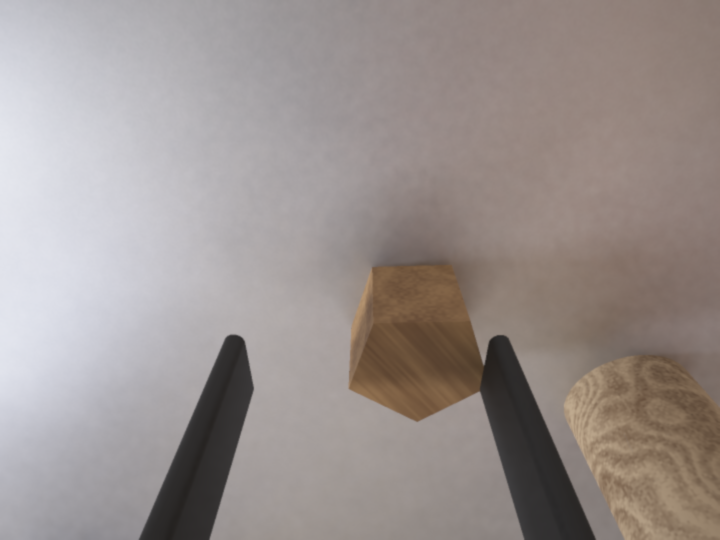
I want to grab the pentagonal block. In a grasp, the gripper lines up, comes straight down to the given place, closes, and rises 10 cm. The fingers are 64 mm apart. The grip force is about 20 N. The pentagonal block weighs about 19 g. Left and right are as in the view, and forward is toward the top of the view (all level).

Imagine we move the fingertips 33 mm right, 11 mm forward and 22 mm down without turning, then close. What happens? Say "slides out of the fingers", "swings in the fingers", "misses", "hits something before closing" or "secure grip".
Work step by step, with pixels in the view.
Open fingertips: [370, 289] and [582, 289]
Their height above the table: 8 mm
Way in: a finger hits the pentagonal block at [358, 362].
Answer: hits something before closing

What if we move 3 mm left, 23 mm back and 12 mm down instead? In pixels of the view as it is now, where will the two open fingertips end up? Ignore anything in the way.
[260, 390] and [456, 391]

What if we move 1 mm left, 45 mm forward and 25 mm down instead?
[245, 175] and [482, 174]

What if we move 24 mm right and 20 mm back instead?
[337, 416] and [553, 417]

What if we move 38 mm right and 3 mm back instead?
[389, 373] and [622, 374]
